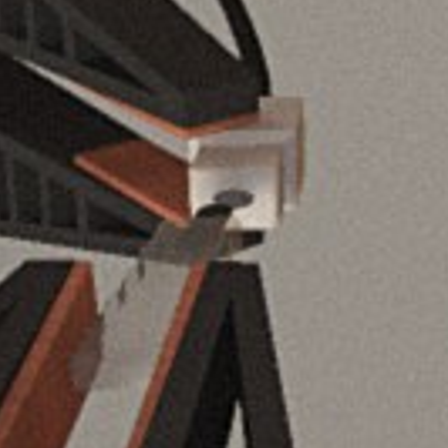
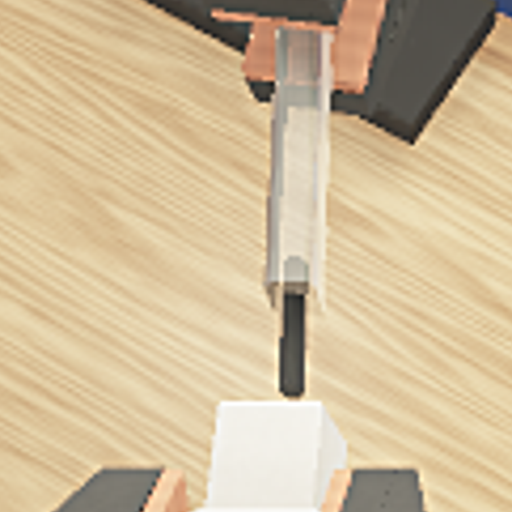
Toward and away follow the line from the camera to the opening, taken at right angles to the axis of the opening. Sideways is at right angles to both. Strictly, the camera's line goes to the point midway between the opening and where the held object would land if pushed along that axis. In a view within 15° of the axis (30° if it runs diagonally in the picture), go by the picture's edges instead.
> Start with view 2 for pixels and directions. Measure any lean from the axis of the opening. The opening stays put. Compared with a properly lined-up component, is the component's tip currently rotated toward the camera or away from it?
The tip is rotated 3° away from the camera.
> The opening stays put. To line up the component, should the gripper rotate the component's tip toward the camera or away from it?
Rotate the tip 3° toward the camera.
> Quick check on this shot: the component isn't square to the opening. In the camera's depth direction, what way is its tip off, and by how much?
Away from the camera, 3°
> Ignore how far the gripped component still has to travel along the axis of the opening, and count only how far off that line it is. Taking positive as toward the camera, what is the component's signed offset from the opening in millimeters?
+2 mm
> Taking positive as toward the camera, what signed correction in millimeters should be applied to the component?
-2 mm
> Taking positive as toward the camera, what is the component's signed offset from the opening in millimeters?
+2 mm
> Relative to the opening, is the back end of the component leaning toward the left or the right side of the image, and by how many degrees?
Toward the left side, 4 degrees
